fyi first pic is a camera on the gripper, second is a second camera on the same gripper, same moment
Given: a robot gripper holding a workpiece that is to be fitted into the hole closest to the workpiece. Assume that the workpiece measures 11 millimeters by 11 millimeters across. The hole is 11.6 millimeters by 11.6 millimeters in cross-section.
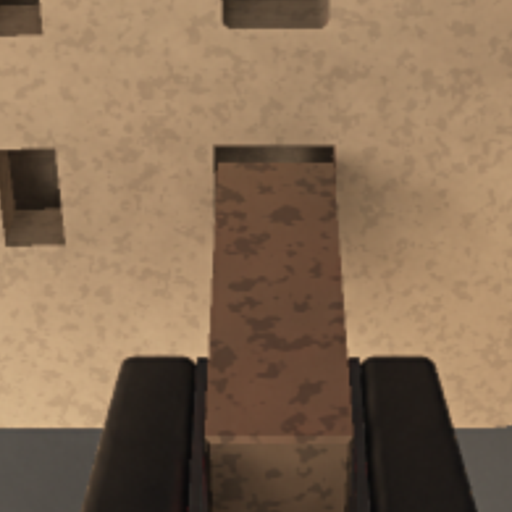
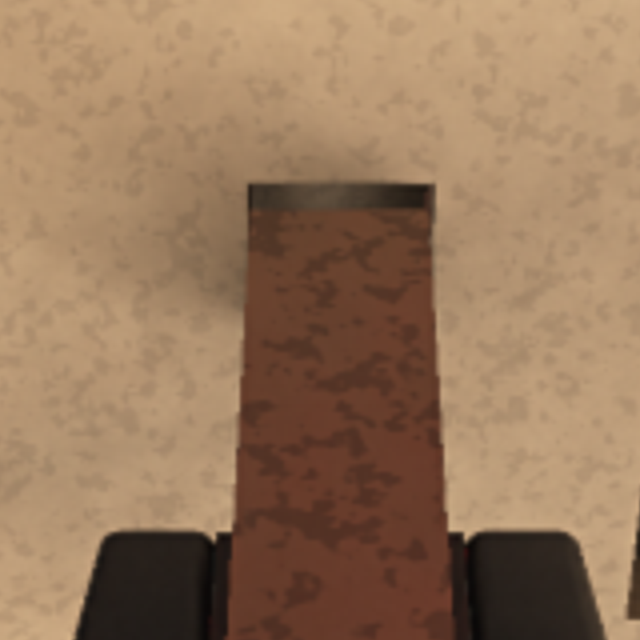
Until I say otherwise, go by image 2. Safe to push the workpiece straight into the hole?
Yes. It's lined up and straight, so guide it straight in.
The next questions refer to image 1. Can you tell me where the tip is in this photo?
(275, 207)
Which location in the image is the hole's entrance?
(274, 196)
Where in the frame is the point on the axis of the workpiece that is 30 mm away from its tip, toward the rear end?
(277, 415)
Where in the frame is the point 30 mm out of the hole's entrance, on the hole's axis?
(275, 398)
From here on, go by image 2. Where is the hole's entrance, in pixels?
(340, 260)
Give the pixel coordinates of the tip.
(339, 279)
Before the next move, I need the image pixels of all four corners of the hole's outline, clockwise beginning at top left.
(247, 184), (433, 185), (427, 333), (251, 333)
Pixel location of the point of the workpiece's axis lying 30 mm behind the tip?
(339, 606)
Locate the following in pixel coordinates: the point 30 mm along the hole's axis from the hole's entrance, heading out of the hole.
(342, 579)
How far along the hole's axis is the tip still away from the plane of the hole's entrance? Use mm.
2 mm
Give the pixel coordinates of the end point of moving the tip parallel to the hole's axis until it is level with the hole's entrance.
(339, 260)
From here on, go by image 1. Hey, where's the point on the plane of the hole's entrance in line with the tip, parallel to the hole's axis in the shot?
(275, 196)
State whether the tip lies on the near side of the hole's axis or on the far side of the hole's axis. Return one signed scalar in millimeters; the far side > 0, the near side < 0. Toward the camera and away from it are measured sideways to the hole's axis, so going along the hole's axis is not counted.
0
